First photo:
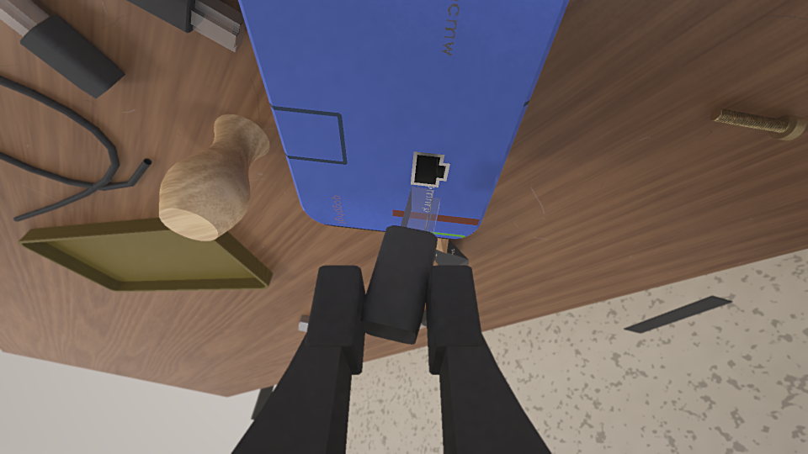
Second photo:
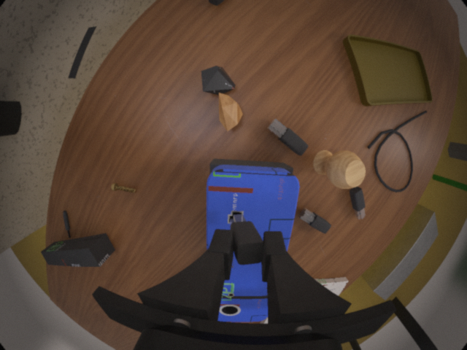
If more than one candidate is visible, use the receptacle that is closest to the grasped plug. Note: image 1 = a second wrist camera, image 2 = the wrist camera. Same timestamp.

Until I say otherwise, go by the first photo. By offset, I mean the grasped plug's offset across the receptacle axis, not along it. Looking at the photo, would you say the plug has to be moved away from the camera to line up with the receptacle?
No

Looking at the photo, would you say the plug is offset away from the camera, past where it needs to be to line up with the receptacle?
Yes

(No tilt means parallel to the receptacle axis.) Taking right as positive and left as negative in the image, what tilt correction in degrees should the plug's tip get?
-7°

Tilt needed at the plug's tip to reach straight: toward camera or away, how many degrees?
Away, 4°

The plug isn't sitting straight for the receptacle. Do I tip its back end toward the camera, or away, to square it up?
Toward
